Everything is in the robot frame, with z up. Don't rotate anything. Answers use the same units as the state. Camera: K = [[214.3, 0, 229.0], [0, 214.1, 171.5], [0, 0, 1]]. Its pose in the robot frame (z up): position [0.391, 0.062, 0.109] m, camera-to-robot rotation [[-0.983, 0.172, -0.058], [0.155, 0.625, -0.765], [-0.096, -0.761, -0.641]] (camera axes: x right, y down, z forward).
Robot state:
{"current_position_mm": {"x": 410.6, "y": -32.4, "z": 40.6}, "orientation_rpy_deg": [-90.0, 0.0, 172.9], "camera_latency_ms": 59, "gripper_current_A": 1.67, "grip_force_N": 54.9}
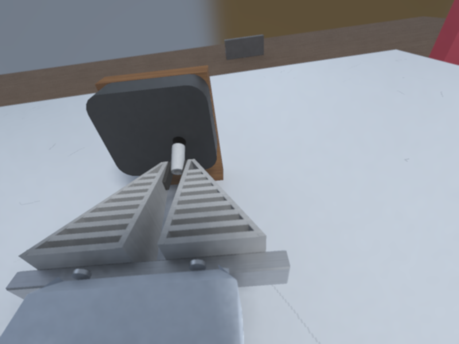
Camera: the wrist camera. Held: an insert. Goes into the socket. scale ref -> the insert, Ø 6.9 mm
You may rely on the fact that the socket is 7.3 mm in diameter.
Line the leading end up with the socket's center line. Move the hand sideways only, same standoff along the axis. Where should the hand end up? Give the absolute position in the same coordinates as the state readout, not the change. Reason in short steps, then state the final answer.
Now at {"x": 410.6, "y": -32.4, "z": 40.6}
Move by {"x": 0.0, "y": 0.0, "z": 0.6}
x: 410.6 + 0.0 = 410.6
y: -32.4 + 0.0 = -32.4
z: 40.6 + 0.6 = 41.2
=> {"x": 410.6, "y": -32.4, "z": 41.2}
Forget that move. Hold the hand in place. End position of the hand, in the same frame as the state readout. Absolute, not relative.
{"x": 410.6, "y": -32.4, "z": 40.6}
